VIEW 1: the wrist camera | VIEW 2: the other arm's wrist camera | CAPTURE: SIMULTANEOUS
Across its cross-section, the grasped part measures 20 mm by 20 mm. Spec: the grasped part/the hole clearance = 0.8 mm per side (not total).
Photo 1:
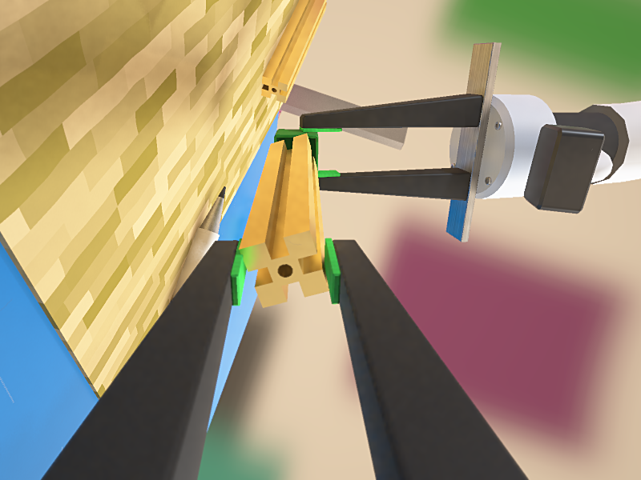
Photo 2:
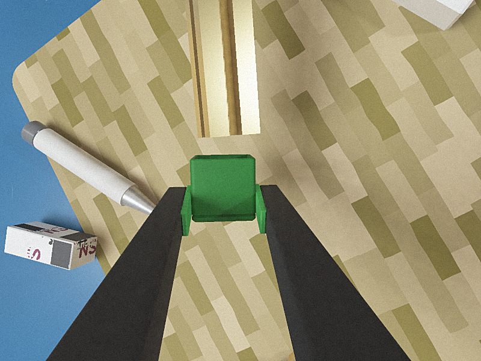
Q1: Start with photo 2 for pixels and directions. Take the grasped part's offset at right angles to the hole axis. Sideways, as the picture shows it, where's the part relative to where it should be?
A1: Too far right
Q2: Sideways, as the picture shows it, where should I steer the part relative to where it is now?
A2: Further left
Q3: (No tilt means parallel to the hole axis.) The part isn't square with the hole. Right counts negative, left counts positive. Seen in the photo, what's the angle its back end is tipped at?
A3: 4°
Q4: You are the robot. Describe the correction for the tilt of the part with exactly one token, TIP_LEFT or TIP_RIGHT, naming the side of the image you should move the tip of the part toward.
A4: TIP_LEFT
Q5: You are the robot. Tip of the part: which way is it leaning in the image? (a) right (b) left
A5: a
